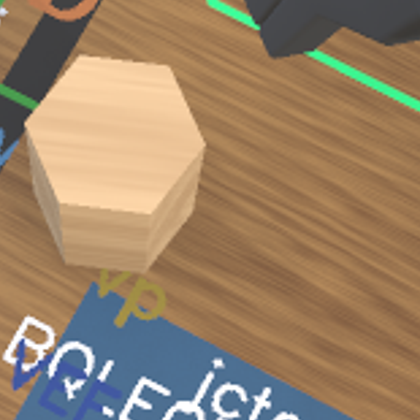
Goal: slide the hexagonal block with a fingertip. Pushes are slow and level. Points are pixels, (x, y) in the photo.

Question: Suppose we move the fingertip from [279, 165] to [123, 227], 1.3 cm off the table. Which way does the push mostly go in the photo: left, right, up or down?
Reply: left

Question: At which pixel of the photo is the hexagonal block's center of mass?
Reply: [114, 170]

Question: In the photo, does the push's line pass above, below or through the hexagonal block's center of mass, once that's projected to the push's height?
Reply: Below it

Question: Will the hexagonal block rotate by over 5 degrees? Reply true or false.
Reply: true
